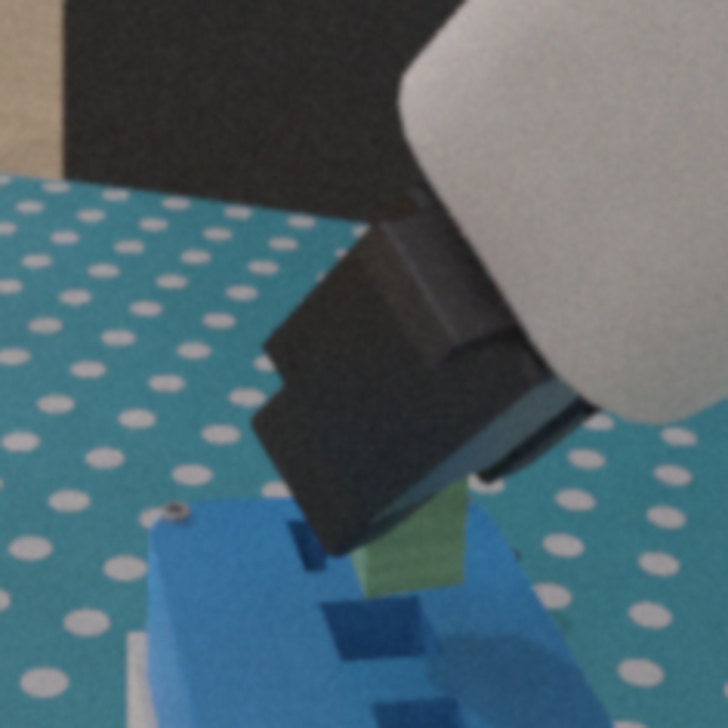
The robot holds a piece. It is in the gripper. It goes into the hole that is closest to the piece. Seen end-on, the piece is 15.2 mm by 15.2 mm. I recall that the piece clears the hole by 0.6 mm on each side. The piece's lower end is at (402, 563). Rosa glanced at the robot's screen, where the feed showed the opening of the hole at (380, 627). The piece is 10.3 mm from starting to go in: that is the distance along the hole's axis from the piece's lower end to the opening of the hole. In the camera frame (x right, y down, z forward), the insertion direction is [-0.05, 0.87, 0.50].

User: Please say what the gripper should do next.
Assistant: Swing the piece's rear end 3.9° right and 6.9° away from the camera, pivoting on its tip. Shift the piece 0.0022 m left and 0.0030 m towards the camera. Then push it straight in.

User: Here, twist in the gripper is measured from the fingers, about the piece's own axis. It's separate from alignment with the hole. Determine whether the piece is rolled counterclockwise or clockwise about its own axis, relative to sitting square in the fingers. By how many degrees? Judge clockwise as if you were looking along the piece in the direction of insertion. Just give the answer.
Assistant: clockwise, 31.8°

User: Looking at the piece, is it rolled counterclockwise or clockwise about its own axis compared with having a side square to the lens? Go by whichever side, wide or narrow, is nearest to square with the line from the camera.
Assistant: counterclockwise

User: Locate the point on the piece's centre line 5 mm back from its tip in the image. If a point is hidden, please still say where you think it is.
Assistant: (402, 537)

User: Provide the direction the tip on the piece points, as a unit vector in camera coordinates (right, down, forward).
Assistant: [0.03, 0.81, 0.59]

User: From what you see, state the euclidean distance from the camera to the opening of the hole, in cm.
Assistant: 25.7 cm

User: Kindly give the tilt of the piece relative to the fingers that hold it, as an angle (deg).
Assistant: 38.0°

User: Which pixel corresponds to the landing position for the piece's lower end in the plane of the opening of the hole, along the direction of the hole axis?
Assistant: (396, 618)

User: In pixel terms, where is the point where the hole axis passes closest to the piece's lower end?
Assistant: (386, 572)

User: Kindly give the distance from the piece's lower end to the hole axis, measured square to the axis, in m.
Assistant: 0.0038 m
